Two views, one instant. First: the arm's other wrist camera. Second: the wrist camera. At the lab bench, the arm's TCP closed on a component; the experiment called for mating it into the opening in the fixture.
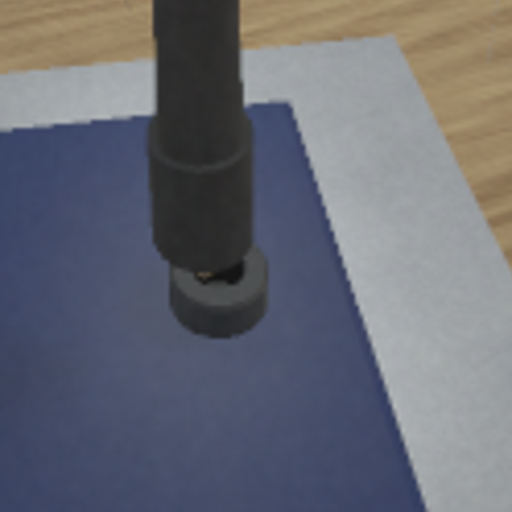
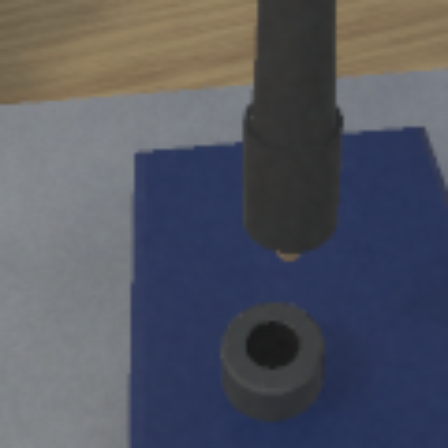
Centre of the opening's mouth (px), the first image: (218, 266)
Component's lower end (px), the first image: (204, 269)
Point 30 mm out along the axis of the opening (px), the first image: (218, 33)
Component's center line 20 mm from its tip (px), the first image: (199, 112)
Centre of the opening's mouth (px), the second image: (272, 343)
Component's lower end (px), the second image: (288, 254)
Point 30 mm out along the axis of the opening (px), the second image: (272, 107)
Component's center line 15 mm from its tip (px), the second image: (292, 139)
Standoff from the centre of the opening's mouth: 6 mm
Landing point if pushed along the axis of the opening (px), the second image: (288, 295)
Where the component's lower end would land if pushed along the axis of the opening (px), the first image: (204, 312)

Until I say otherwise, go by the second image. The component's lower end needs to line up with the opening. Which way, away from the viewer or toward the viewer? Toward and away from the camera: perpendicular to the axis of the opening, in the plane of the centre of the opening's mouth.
Toward

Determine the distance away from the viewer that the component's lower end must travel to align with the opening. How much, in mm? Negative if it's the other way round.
-6

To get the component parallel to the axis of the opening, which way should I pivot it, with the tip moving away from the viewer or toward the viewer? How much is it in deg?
Away, 1°

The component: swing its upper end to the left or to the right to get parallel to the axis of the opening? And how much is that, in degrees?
Left, 1°

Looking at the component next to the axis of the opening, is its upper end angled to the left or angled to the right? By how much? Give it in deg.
Right, 1°

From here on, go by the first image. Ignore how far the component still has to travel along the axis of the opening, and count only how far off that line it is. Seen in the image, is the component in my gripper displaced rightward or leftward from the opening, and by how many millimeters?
Leftward, 1 mm
